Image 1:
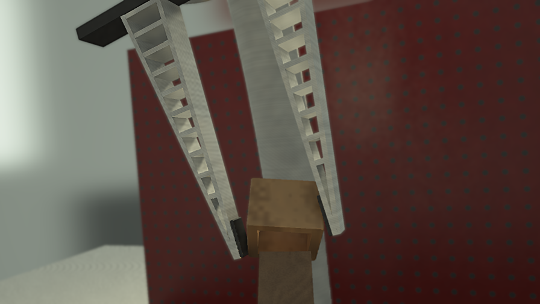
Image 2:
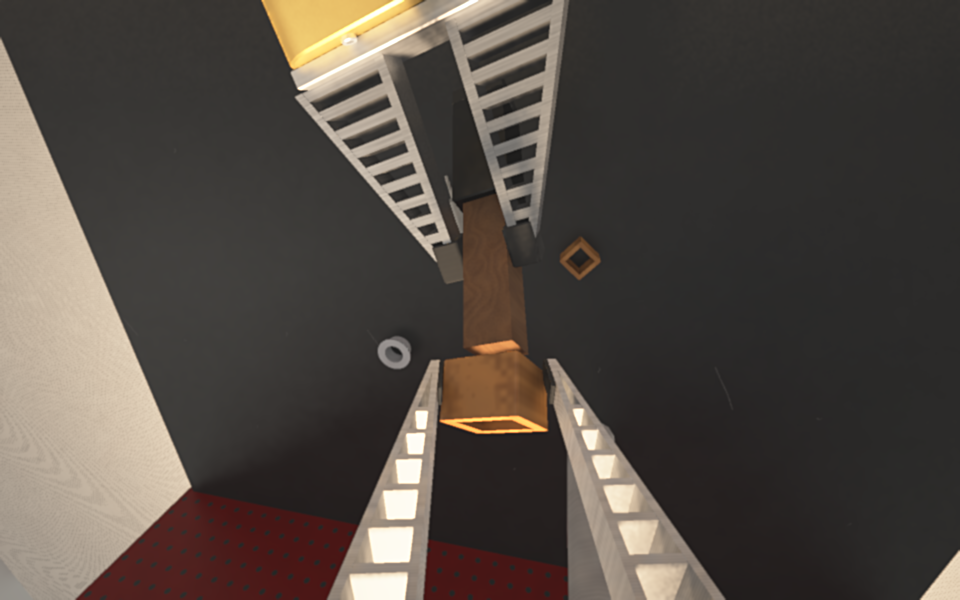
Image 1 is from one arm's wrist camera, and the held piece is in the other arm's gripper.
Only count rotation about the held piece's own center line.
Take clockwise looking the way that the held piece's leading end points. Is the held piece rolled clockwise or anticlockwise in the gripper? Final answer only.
Anticlockwise
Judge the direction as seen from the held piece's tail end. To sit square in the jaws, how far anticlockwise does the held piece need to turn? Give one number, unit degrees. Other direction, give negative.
-29
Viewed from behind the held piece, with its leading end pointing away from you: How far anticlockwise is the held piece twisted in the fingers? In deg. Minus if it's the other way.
29
